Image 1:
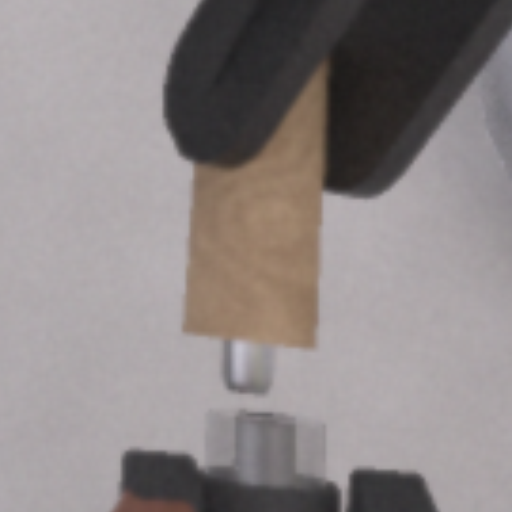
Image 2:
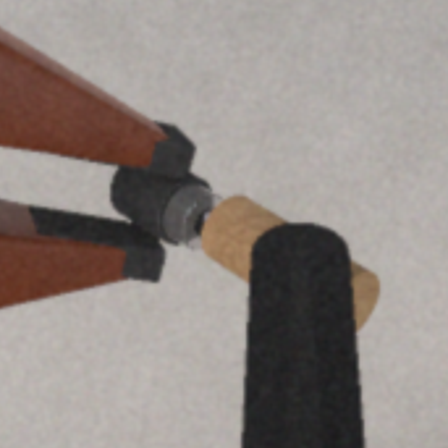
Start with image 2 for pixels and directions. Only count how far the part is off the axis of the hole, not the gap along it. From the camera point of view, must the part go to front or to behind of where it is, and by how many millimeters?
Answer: To behind, 2.2 mm
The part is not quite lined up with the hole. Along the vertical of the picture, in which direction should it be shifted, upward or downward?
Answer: Downward
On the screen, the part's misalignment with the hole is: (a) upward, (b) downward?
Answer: (a) upward
